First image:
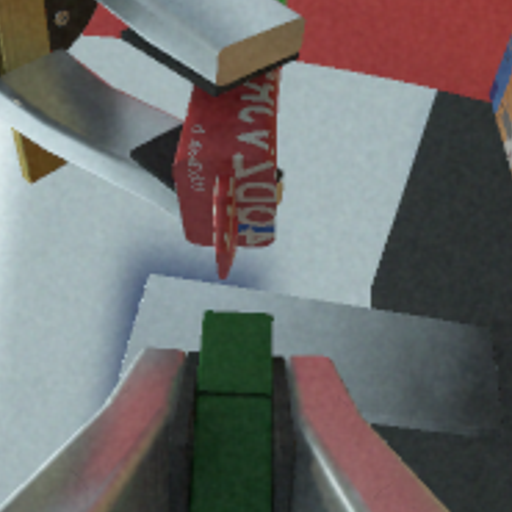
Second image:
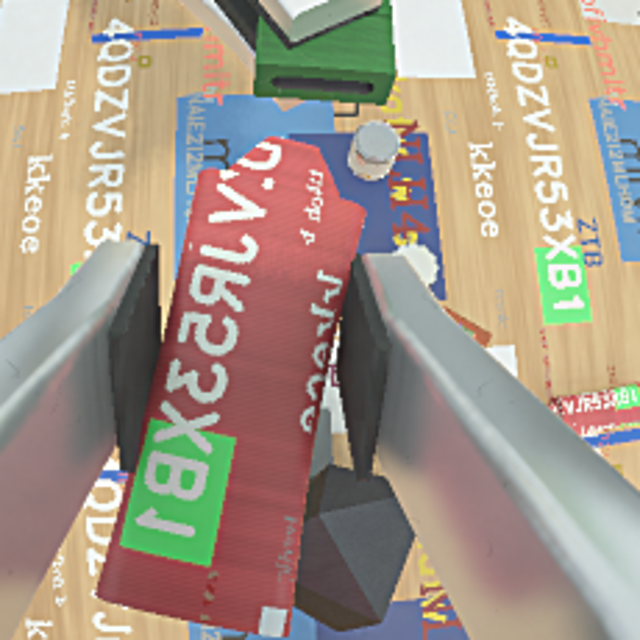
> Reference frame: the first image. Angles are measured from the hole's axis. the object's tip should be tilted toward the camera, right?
yes
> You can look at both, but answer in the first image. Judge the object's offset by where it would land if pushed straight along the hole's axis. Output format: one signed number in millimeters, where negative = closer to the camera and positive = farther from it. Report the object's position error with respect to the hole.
-5.0
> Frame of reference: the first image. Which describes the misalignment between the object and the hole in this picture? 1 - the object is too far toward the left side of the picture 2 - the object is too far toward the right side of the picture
1
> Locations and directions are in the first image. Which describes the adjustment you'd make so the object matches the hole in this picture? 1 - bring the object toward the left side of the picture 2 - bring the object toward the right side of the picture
2
